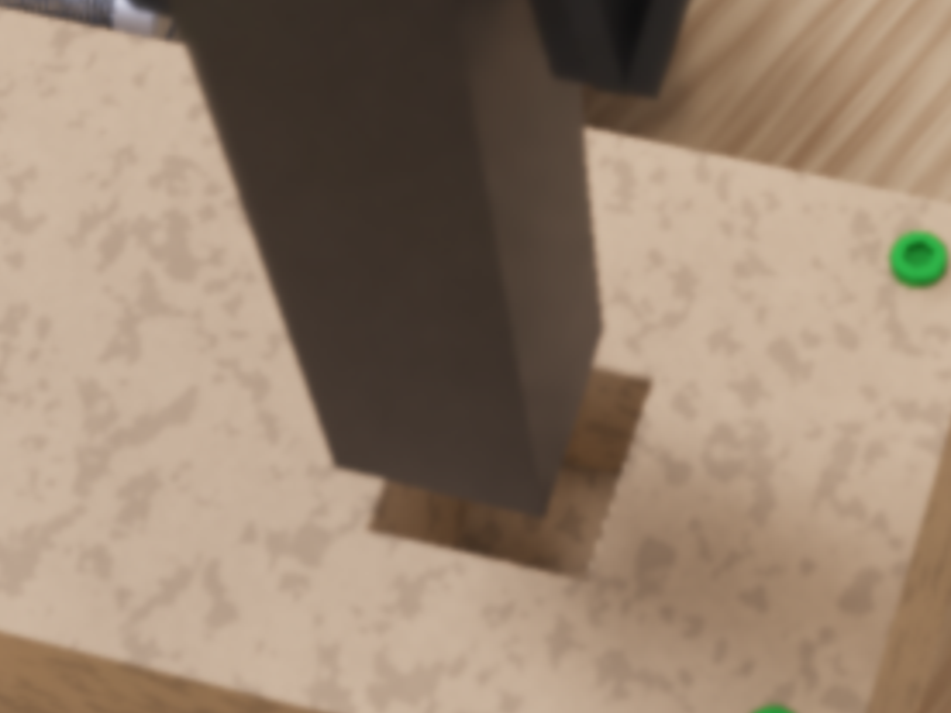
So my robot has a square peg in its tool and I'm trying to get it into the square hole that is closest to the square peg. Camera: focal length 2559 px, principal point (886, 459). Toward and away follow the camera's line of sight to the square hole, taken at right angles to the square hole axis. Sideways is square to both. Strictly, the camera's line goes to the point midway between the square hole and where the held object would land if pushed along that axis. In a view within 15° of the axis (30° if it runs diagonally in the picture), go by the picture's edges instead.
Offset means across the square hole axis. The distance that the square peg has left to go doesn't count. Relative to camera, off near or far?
Near

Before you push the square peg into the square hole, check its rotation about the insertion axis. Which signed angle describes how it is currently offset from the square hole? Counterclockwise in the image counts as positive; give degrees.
+2°

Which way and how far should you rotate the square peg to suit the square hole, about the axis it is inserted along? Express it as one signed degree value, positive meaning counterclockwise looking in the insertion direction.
-2°

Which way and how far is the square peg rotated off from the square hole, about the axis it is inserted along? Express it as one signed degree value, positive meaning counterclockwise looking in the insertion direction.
+2°

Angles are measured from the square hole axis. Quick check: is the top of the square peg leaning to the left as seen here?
No.

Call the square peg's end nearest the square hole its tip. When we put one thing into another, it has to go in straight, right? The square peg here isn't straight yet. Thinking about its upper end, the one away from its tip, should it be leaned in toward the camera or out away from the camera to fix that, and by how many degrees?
Out away from the camera, 4 degrees.

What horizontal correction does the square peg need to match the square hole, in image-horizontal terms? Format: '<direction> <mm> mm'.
right 1.1 mm
